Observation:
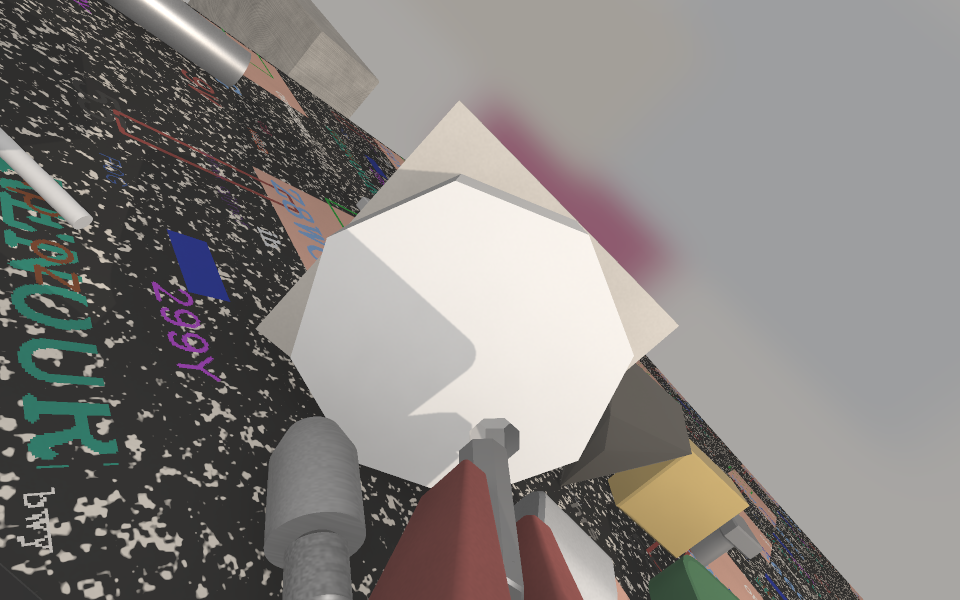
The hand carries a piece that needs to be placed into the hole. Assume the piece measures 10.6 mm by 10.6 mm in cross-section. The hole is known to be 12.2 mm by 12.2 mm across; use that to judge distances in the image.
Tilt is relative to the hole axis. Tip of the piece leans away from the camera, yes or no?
No
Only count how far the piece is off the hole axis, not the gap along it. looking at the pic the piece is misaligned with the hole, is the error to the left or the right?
to the left
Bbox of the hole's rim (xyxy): [469, 418, 519, 461]
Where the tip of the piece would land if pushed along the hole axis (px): [483, 432]
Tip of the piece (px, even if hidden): [482, 456]
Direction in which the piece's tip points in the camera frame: [-0.05, -0.41, 0.91]
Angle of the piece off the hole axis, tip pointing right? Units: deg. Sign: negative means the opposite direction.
-4
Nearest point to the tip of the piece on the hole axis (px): [494, 464]
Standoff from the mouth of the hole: 10 mm
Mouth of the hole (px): [494, 440]
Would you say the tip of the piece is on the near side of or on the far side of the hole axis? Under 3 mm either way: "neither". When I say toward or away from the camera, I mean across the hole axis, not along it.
neither
